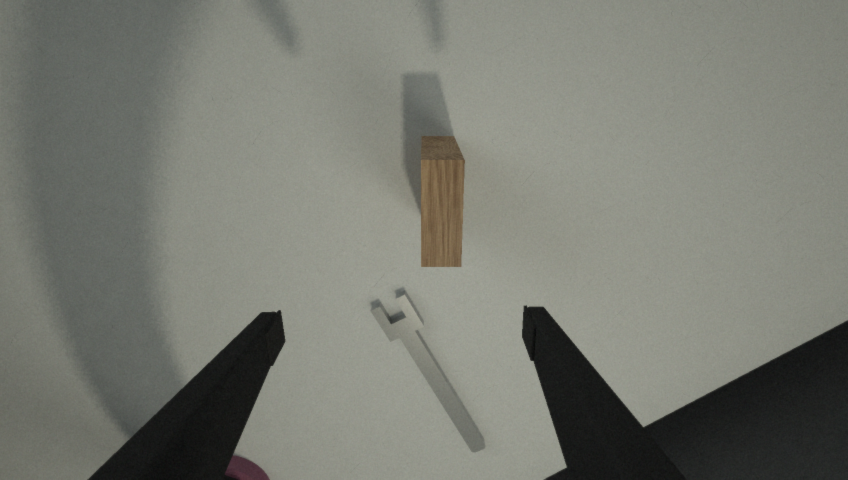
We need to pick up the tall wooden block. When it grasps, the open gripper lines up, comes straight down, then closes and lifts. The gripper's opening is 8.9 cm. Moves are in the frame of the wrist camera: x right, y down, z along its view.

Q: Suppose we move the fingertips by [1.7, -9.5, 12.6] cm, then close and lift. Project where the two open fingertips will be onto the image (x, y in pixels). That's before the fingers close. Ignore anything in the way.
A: [369, 142] and [507, 139]

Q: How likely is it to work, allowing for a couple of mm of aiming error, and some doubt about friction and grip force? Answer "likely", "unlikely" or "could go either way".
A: could go either way

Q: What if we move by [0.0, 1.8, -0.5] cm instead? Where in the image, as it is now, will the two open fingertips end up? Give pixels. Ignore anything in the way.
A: [278, 377] and [525, 373]

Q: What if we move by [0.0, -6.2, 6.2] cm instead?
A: [320, 180] and [496, 176]

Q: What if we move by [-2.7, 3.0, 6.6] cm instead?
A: [270, 359] and [443, 356]

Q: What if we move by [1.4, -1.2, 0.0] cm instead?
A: [321, 292] and [560, 287]

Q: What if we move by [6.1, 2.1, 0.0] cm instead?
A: [445, 381] and [685, 376]

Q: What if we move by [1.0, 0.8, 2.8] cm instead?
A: [327, 332] and [532, 328]

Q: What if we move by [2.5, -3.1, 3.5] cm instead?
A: [363, 241] and [562, 237]

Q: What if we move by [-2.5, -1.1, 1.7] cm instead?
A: [234, 291] and [451, 286]
